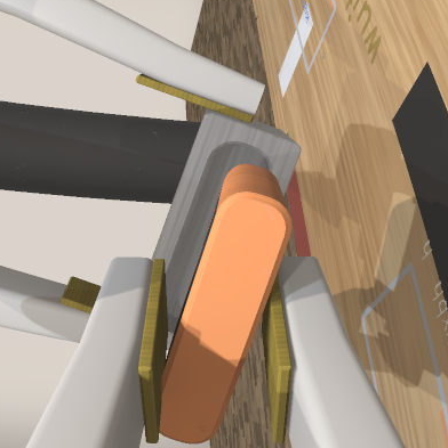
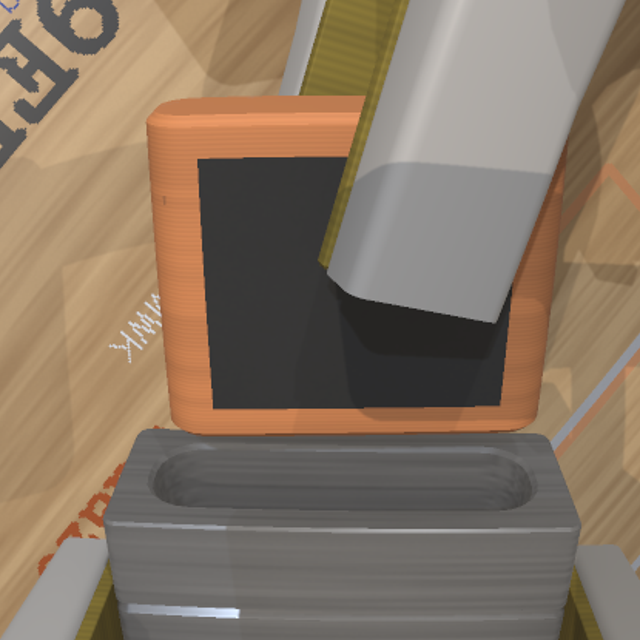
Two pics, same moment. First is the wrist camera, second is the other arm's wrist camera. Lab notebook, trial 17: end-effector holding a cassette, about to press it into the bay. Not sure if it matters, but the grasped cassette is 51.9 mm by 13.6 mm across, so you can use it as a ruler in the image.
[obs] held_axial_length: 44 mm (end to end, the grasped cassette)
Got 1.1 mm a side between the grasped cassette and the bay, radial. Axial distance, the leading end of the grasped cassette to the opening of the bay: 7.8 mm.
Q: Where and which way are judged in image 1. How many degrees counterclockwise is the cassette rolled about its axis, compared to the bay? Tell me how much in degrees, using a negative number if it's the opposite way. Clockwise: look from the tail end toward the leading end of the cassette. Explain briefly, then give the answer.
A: Across its leading end, its midline runs from (203, 258) to (247, 271)
Matched to the bay, that would run from (203, 257) to (246, 272)
So it's rolled about 2° counterclockwise
Answer: 2
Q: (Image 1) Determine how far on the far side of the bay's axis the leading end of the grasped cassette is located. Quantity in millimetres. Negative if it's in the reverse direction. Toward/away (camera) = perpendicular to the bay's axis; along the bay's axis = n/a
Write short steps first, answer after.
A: Image 1: leading end at (225, 265), bay at (211, 245)
Image 2: leading end at (354, 413), bay at (342, 476)
Let g be the gap along the axis, d the offset away from image 1's camera, and s the offset to the right in image 1
s ≈ 3.4 mm
In image 1 it looks 4.8 mm out along the axis: 0.26 g + 0.96 d - 0.04 s = 4.8
In image 2 it looks 8.9 mm out along the axis: 0.84 g + 0.19 d + 0.5 s = 8.9
Solving: g = 7.9 mm, d = 3.0 mm
Answer: 3.0
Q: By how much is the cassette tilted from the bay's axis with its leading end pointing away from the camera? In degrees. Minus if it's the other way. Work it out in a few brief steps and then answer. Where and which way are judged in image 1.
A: If it were straight, the cassette would be seen about 17° from end-on
It's seen about 16° from end-on
Its tail end leans 17 - 16 = 1° toward the camera, so its leading end points away from the camera
Answer: 1
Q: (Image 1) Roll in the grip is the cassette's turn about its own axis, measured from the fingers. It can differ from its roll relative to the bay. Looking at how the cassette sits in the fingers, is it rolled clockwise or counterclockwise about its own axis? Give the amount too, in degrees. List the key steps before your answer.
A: Across its leading end, its midline runs from (203, 258) to (247, 271)
Square in the fingers, that would run from (202, 264) to (248, 265)
So it's rolled about 18° clockwise
Answer: Clockwise, 18°
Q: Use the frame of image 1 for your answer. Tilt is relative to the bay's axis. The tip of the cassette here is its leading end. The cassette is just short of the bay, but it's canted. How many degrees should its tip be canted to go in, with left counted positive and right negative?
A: +3°
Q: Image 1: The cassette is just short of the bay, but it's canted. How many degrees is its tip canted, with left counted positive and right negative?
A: -3°
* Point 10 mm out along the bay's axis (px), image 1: (211, 256)
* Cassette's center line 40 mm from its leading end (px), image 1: (218, 322)
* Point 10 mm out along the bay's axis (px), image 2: (343, 414)
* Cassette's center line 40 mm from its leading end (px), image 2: (359, 134)
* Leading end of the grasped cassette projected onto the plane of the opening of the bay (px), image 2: (353, 460)
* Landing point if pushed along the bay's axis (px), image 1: (224, 256)
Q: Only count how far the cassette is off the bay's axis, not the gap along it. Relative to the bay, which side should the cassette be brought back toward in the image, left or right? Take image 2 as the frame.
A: Left
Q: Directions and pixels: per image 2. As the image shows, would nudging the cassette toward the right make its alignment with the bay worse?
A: Yes
